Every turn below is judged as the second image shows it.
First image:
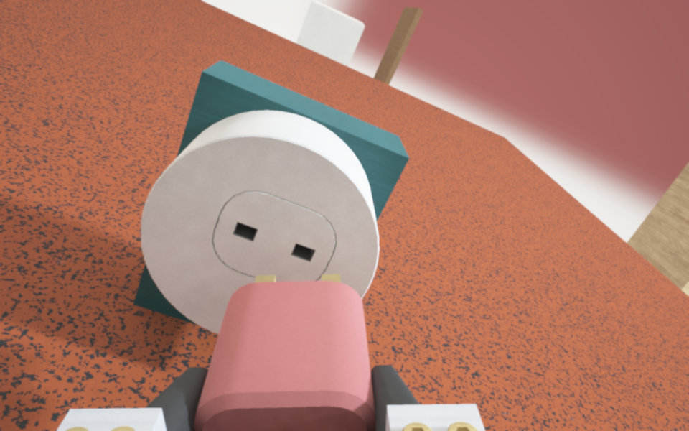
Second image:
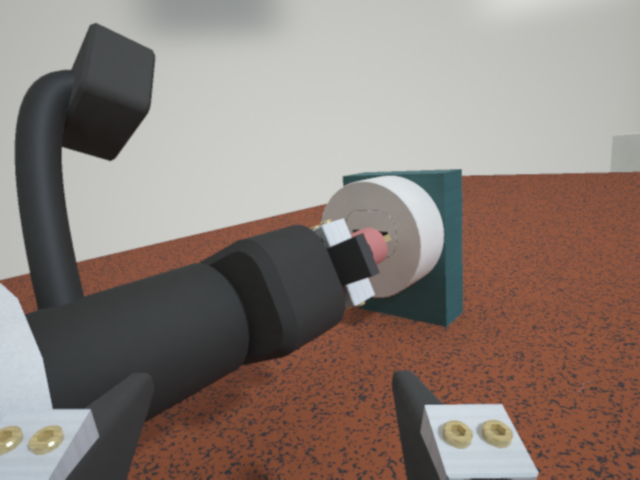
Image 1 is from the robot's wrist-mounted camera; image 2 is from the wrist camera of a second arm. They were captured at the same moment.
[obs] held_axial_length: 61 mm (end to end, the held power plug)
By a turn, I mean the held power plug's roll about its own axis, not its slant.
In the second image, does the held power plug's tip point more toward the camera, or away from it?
Away
